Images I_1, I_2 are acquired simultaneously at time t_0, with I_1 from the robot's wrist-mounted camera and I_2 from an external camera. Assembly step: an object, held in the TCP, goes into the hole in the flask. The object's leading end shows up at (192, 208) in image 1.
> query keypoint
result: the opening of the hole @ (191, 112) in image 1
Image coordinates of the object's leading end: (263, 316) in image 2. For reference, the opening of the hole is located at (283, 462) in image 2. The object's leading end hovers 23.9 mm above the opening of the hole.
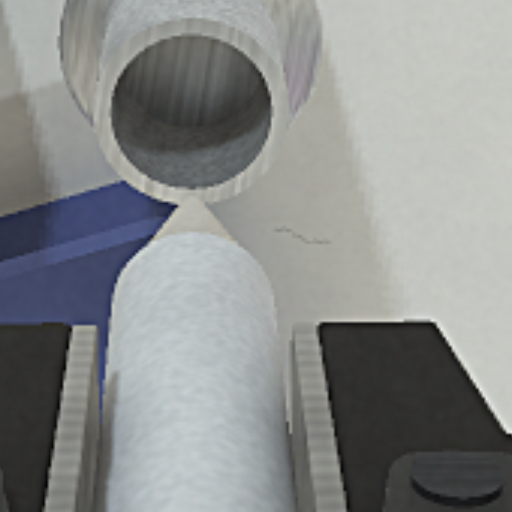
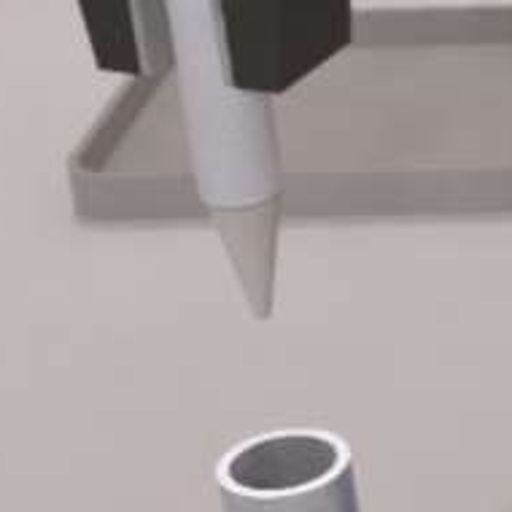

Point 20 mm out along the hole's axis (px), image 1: (191, 182)
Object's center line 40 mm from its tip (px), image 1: (194, 433)
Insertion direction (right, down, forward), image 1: [0.01, -0.23, 0.97]
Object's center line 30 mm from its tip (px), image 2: (232, 129)
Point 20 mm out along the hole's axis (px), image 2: (263, 343)
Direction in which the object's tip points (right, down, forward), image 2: [0.07, 0.91, 0.41]
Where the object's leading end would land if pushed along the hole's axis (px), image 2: (286, 459)
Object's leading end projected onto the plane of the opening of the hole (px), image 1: (191, 121)
